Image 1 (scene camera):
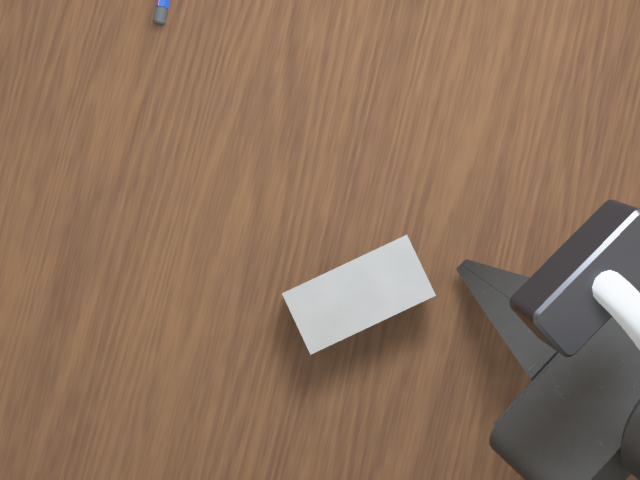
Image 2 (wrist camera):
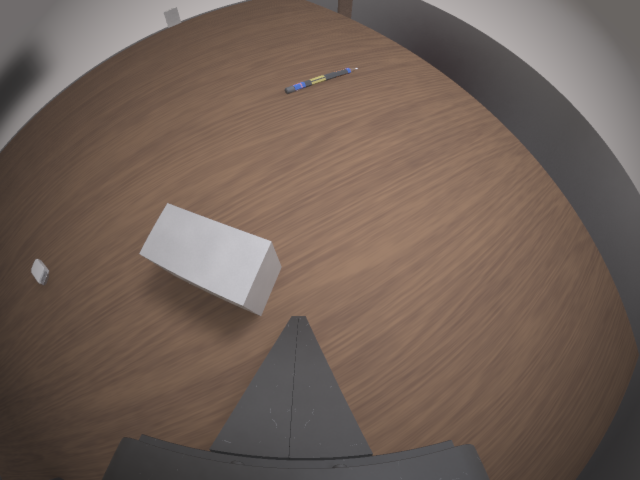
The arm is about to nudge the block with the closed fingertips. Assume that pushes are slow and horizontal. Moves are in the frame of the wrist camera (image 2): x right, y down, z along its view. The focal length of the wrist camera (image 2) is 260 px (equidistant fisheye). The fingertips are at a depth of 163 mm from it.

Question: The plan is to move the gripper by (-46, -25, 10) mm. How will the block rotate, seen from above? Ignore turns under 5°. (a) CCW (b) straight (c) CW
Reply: b

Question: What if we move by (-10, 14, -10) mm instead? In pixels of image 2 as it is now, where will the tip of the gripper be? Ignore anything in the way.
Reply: (282, 344)

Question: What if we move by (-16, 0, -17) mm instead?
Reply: (270, 327)
